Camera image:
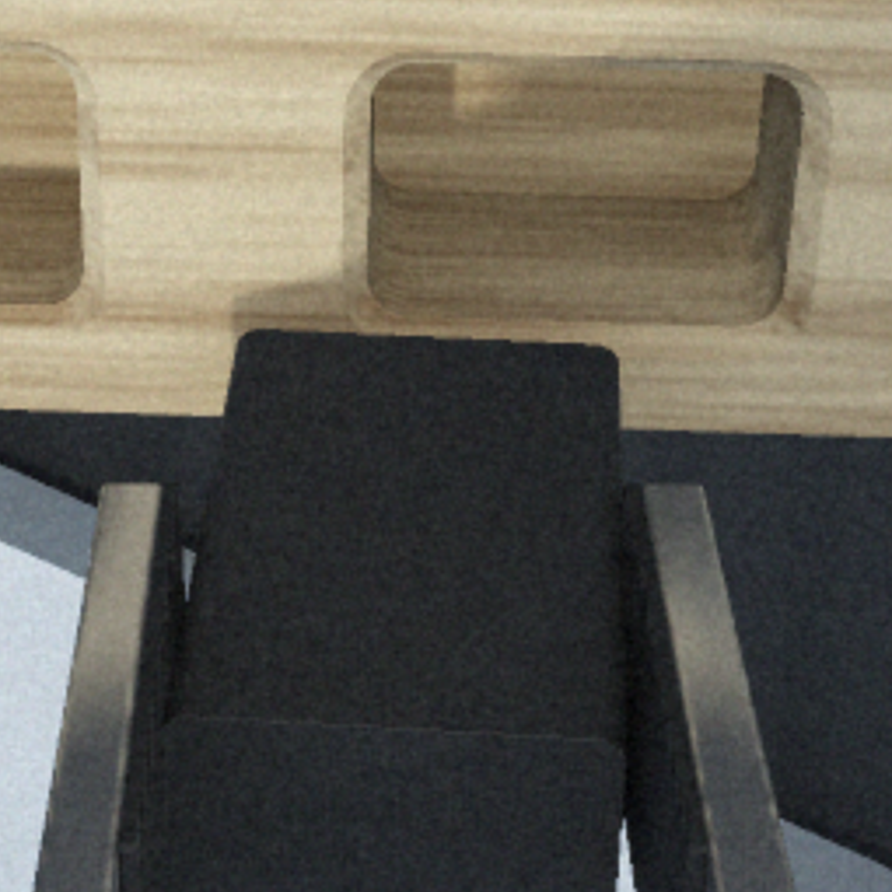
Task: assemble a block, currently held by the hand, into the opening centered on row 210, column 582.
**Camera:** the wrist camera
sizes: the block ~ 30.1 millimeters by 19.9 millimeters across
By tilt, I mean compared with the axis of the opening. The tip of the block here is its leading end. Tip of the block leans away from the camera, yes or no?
No

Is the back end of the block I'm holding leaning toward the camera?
No.

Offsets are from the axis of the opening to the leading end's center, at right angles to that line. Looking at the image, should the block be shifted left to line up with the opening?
No

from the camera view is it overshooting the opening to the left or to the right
to the left

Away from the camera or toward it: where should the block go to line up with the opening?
Toward it

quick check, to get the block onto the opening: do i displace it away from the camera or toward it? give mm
toward the camera, 18.7 mm

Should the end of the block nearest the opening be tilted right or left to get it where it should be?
left
